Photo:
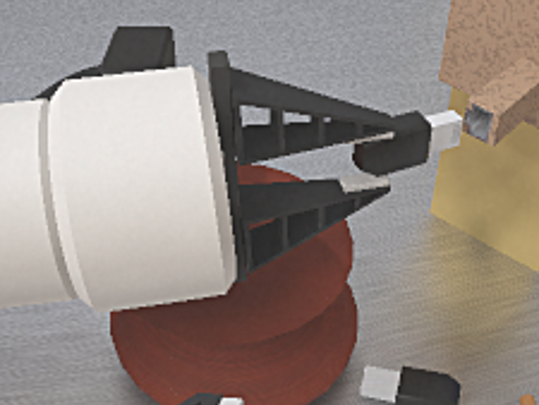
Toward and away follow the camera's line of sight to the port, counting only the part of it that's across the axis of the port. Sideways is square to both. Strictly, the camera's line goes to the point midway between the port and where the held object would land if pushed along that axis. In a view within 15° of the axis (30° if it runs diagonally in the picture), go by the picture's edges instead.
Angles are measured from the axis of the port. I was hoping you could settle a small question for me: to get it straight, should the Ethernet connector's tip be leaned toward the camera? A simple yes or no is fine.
No

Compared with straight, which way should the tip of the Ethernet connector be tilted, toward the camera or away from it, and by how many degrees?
Away from the camera, 11°

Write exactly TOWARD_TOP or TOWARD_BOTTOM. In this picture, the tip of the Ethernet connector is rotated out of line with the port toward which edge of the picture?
TOWARD_BOTTOM

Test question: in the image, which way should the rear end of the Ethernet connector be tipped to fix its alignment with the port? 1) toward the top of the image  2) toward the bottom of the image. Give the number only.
2

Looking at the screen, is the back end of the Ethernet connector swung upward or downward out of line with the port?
upward

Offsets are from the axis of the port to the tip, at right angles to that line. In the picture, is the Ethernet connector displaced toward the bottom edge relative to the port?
No

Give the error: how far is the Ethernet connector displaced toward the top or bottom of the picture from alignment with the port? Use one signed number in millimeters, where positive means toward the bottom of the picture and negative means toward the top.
-4.3 mm

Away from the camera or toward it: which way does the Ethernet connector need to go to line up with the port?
toward
